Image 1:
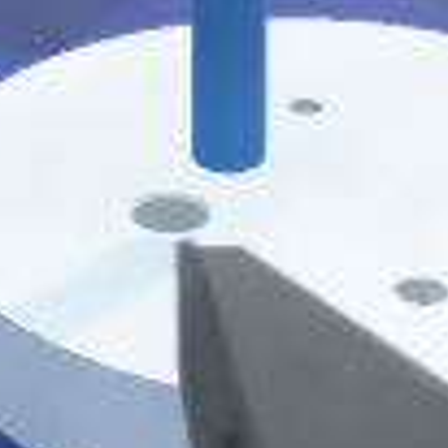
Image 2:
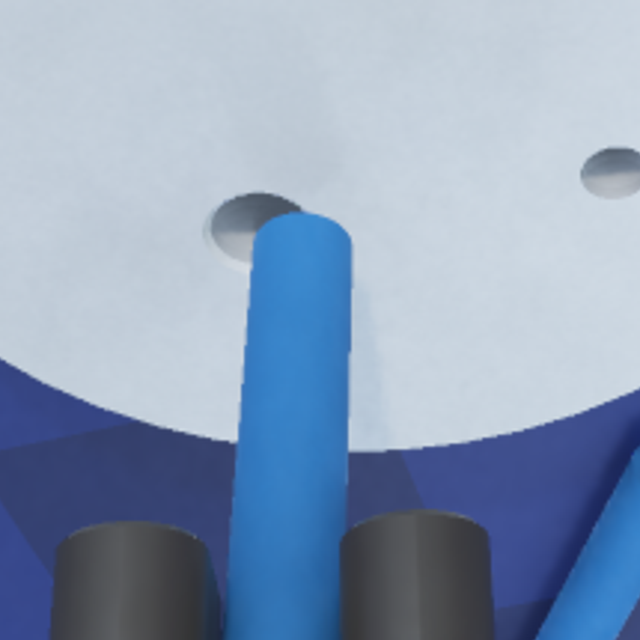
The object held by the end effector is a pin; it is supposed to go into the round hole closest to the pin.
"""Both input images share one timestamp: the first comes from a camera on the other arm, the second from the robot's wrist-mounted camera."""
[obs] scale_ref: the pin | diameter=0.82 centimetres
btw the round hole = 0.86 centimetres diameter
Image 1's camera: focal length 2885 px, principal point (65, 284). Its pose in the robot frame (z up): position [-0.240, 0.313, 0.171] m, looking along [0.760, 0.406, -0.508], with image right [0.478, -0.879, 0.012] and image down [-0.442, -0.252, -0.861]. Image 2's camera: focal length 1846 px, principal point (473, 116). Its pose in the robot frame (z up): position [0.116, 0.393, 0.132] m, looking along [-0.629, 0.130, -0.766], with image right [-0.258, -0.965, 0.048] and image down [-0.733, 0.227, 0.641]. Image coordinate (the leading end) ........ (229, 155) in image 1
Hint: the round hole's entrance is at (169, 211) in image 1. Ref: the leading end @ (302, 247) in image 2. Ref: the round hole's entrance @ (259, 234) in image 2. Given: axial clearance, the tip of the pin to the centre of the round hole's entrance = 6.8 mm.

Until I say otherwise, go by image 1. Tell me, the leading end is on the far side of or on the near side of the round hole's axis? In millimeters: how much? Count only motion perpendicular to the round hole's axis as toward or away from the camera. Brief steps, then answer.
Image 1: leading end at (229, 155), round hole at (169, 211)
Image 2: leading end at (302, 247), round hole at (259, 234)
Let g be the gap along the axis, d the offset away from image 1's camera, and s the offset to the right in image 1
s ≈ 6.3 mm
In image 1 it looks 6.4 mm out along the axis: 0.87 g + 0.49 d - 0.01 s = 6.4
In image 2 it looks 0.9 mm out along the axis: 0.69 g - 0.5 d - 0.53 s = 0.9
Solving: g = 6.9 mm, d = 1.0 mm
=> Far side, 1.0 mm
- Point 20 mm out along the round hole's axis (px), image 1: (175, 50)
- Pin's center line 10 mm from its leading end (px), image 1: (229, 75)
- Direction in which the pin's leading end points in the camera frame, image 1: [0.03, 0.85, 0.52]
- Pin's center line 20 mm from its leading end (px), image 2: (293, 442)
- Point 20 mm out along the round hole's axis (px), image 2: (249, 410)
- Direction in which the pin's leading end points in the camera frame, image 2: [-0.03, -0.67, 0.74]
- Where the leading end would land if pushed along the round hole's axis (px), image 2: (304, 191)
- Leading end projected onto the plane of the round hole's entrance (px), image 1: (226, 209)
